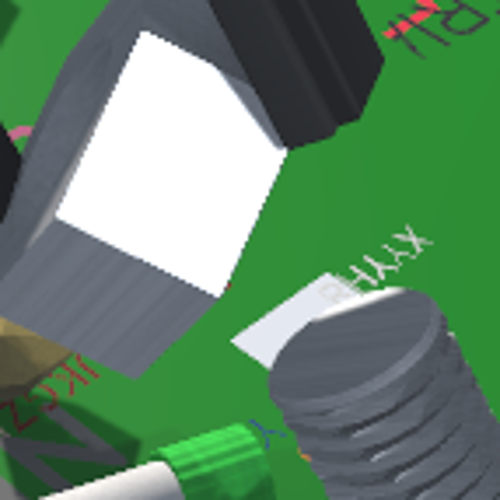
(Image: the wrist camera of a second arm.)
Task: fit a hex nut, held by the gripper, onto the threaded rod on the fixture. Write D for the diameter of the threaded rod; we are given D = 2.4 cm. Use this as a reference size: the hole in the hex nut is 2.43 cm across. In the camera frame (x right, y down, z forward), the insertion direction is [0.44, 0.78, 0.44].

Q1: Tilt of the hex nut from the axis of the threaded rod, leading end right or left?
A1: right
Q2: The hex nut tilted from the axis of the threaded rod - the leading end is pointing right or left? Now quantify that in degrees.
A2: 33 degrees right
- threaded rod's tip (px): (350, 342)
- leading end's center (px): (215, 209)
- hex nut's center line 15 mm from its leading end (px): (102, 152)
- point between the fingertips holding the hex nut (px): (152, 164)
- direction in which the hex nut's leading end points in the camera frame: [0.86, 0.42, 0.29]
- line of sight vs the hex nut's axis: 76 degrees
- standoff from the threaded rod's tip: 24 mm
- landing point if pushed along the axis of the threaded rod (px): (302, 365)
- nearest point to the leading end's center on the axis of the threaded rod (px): (264, 184)
